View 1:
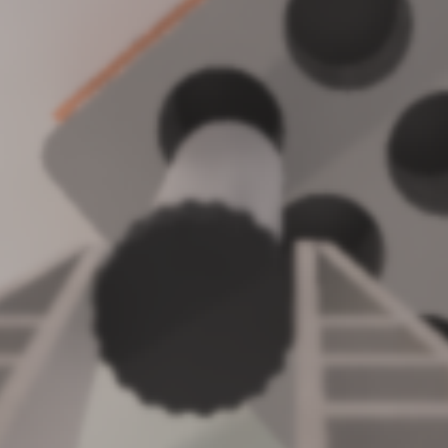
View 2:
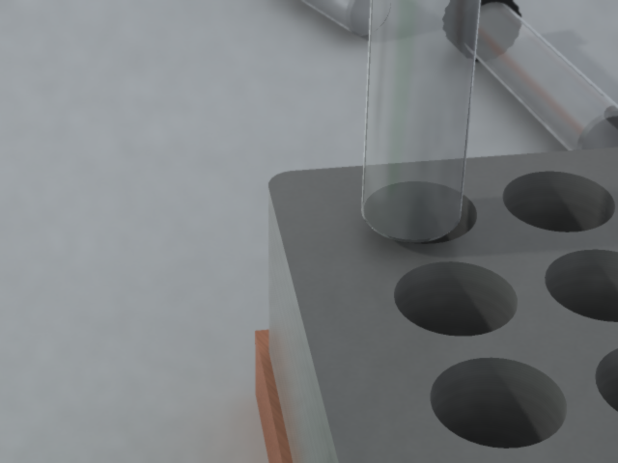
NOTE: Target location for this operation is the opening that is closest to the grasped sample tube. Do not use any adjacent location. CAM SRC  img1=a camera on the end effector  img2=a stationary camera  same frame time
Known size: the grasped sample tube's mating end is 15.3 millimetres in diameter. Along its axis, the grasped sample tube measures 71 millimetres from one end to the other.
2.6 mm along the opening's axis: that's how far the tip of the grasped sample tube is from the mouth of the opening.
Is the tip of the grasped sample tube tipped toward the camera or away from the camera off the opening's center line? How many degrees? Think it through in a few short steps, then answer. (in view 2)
If it were straight, the grasped sample tube would be seen about 56° from end-on
It's seen about 56° from end-on
Its back end leans 56 - 56 = 0°
So: 0 degrees
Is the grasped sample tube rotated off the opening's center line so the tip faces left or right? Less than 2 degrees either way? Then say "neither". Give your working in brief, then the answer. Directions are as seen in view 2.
Tip at (410, 217)
30 mm back along its center line: (422, 41)
If it were straight, that would be at (422, 41)
The difference has a component of 0.0 px left
At about 7.06 px/mm, that's 0.0 / 7.06 = 0.0 mm
Its back end leans asin(0.0 / 30) = 0° that way
So: neither
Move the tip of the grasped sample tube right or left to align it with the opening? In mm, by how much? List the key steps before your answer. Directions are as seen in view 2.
Tip at (410, 217), opening at (420, 211)
Gap along the axis ≈ 2.6 mm
Pushed straight in, it lands at (409, 231)
Its miss has a component of 9.2 px left
Scale that way ≈ 6.39 px/mm
Offset = 9.2 / 6.39 = 1.4 mm
So: Right, 1.4 mm
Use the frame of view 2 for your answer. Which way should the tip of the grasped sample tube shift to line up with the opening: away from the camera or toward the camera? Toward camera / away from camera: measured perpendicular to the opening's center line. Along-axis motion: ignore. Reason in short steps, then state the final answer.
Tip at (410, 217), opening at (420, 211)
Gap along the axis ≈ 2.6 mm
Pushed straight in, it lands at (409, 231)
Its miss has a component of 20.1 px toward the camera
Scale that way ≈ 3.54 px/mm
Offset = 20.1 / 3.54 = 5.7 mm
So: Away
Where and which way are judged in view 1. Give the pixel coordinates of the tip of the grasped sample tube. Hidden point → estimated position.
(227, 175)
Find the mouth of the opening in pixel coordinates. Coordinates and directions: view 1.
(220, 131)
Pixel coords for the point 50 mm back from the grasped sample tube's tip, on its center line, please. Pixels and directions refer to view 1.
(206, 264)
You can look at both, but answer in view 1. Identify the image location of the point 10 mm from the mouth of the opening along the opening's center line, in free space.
(217, 143)
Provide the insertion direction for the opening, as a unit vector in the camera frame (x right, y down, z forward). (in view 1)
[0.00, -0.26, 0.97]
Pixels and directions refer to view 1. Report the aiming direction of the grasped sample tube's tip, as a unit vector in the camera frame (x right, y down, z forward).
[0.00, -0.26, 0.97]
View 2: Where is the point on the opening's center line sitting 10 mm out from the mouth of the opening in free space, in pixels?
(424, 157)
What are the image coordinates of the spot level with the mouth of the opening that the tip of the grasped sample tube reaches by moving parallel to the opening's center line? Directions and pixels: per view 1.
(228, 172)
